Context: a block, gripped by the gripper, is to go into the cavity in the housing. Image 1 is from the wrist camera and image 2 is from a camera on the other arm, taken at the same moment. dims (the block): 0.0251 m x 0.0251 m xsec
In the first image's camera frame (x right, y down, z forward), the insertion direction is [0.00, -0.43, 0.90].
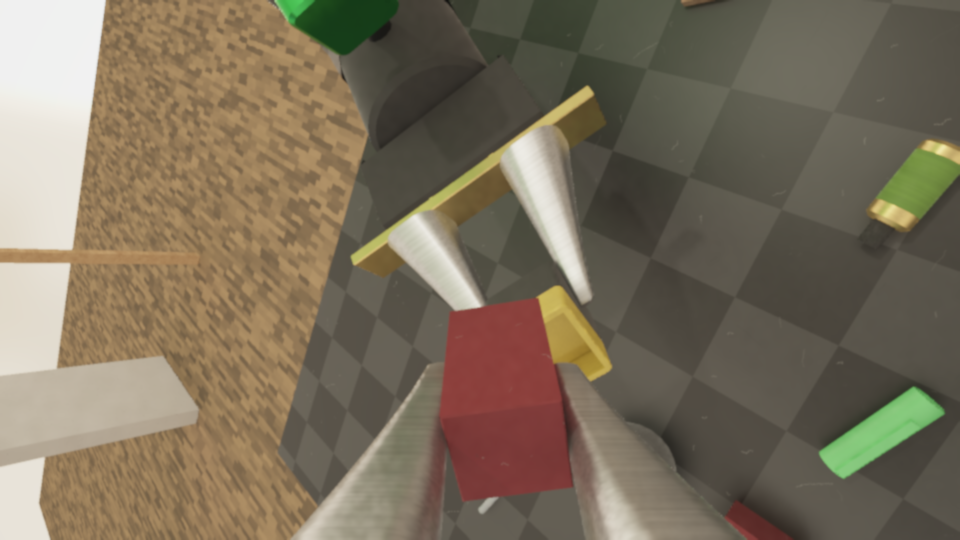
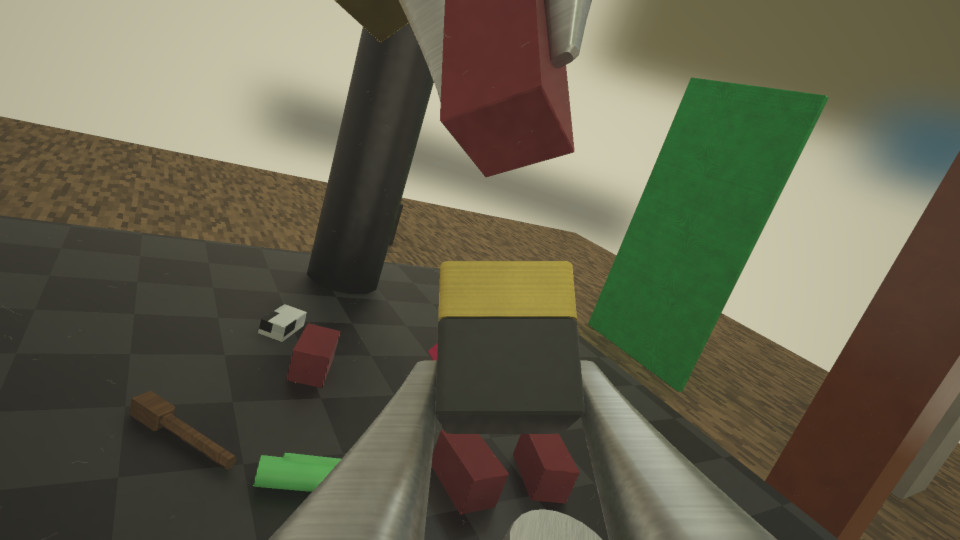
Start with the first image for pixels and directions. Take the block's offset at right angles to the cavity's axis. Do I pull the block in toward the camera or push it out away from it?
Push it out away from the camera, 28.3 mm.
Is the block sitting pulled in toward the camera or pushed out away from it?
Pulled in toward the camera, 28.3 mm.
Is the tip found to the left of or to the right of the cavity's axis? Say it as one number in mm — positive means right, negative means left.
-14.7
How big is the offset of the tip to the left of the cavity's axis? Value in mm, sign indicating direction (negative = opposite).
14.7
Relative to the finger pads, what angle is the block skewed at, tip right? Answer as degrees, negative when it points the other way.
0
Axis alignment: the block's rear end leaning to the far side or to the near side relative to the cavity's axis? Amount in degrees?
0 degrees
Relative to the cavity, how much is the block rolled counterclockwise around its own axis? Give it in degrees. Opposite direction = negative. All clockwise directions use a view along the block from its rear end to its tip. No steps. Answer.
-26
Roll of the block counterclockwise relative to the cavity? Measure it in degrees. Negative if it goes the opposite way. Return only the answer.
-26
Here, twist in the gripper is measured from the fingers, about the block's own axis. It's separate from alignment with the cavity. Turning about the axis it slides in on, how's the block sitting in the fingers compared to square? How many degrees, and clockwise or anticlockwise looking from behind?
10 degrees anticlockwise
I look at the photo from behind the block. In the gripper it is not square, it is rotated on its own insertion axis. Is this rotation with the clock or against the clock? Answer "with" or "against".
against
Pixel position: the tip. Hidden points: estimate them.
[500, 341]
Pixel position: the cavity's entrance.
[550, 360]
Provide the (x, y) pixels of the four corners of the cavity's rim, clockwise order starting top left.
[494, 353], [563, 312], [604, 367], [538, 404]
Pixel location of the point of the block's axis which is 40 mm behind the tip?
[508, 443]
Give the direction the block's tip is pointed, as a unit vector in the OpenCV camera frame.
[0.00, -0.43, 0.90]
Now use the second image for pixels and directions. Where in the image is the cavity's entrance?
[503, 286]
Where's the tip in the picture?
[510, 138]
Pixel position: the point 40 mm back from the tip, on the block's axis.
[506, 23]
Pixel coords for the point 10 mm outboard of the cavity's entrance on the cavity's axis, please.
[503, 254]
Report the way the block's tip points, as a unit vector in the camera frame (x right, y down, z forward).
[0.00, 0.91, -0.42]
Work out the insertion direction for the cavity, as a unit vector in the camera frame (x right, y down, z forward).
[0.00, 0.91, -0.42]
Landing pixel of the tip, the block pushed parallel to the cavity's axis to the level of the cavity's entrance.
[513, 230]
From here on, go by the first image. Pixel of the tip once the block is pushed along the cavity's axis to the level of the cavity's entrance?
[497, 298]
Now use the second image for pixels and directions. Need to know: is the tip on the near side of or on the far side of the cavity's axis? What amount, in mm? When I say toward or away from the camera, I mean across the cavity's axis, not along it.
near side, 31.7 mm
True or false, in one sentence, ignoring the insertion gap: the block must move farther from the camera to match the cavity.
True, it must move farther from the camera.
